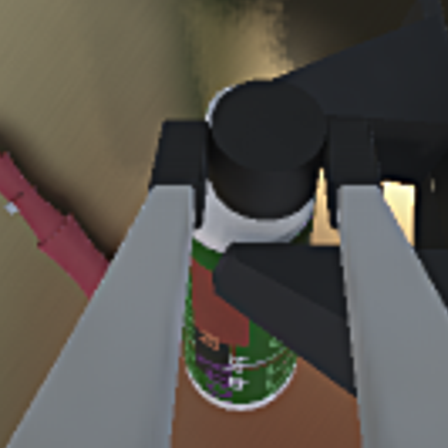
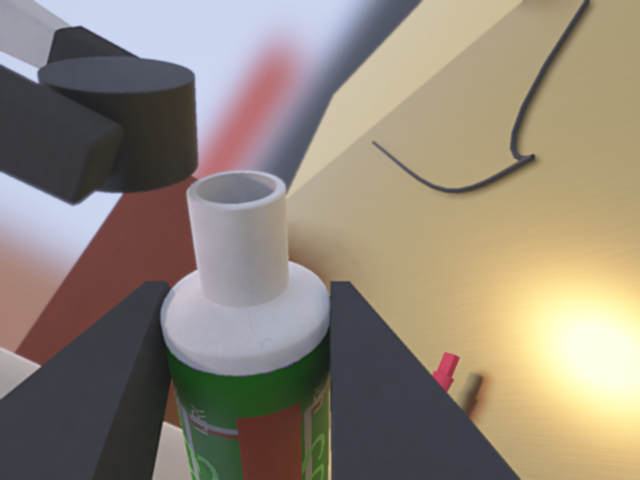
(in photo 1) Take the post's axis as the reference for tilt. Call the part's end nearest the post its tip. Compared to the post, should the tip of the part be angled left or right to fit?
Right.
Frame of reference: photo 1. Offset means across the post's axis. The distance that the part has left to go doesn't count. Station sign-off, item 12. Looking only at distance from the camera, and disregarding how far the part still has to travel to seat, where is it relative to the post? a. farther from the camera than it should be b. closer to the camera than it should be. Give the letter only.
b
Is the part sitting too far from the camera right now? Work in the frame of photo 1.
No
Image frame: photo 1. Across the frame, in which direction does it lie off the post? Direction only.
right
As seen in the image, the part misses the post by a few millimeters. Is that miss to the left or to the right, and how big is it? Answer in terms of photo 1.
To the right, 3.4 mm
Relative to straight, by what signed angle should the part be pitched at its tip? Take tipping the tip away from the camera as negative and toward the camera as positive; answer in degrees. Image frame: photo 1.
-6°
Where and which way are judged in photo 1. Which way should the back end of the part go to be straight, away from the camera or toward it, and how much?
Toward the camera, 6 degrees.
